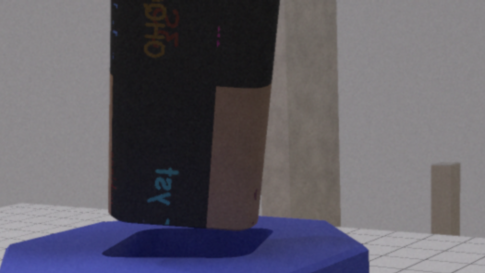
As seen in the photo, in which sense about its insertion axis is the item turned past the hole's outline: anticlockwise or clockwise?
anticlockwise
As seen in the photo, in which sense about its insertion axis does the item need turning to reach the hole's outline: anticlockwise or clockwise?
clockwise
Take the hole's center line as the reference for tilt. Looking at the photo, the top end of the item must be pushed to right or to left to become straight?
left
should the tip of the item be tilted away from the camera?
no
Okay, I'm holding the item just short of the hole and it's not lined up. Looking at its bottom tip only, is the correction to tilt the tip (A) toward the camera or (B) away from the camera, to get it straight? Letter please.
A
